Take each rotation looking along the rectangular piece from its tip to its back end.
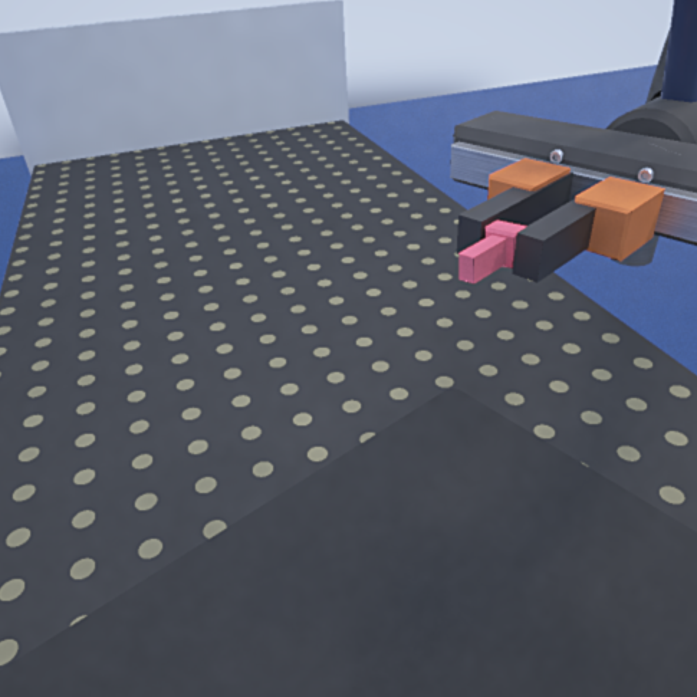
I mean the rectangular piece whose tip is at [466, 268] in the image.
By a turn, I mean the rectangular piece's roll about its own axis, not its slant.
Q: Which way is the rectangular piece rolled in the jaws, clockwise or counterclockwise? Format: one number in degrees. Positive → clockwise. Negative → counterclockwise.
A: -5
